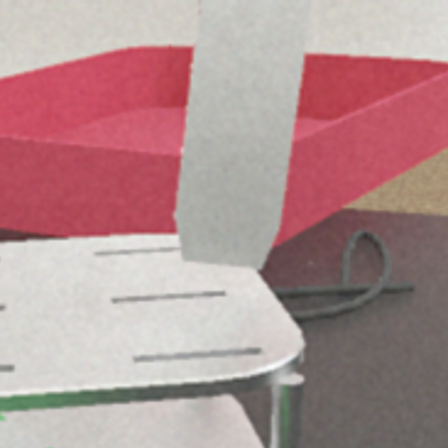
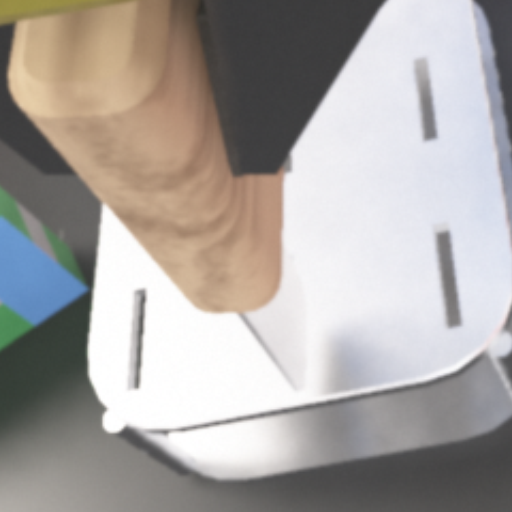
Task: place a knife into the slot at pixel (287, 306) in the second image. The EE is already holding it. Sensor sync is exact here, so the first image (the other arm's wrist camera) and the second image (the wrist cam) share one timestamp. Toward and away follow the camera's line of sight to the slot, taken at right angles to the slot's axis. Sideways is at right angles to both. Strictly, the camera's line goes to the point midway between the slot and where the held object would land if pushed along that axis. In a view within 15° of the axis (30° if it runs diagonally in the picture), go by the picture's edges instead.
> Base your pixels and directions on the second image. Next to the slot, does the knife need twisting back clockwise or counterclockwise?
counterclockwise

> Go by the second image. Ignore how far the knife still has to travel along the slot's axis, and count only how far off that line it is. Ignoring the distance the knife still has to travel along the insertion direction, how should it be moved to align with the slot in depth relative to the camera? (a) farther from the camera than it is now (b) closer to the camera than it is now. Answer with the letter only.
a

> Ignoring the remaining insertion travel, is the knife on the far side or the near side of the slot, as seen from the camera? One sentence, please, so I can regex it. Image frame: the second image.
It is on the near side.

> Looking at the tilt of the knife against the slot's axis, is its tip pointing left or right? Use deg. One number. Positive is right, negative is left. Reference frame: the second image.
-3

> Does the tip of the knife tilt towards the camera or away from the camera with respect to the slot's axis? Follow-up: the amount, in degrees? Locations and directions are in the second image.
Away, 13°

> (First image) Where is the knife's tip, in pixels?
(221, 265)

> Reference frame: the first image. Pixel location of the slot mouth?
(169, 296)

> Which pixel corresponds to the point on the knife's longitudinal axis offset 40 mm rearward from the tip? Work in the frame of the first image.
(251, 38)

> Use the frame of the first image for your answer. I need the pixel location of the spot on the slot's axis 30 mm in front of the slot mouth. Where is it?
(168, 130)

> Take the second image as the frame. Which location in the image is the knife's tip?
(305, 347)

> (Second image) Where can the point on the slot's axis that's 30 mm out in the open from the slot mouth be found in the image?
(224, 232)

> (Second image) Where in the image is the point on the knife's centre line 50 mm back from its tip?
(248, 250)

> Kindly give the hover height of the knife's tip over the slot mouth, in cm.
0.40 cm

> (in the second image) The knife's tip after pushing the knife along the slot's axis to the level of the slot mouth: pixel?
(312, 355)

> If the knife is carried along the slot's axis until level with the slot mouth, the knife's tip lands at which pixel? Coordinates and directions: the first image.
(221, 285)

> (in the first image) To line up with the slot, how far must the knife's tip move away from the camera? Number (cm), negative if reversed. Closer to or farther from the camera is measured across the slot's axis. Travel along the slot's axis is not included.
-0.66

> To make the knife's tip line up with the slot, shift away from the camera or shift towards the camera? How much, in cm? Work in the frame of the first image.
Towards, 0.66 cm

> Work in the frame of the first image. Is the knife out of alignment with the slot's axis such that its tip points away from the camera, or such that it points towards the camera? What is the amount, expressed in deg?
Towards, 12°

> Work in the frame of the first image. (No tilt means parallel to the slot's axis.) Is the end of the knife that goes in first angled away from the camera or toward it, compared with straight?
toward
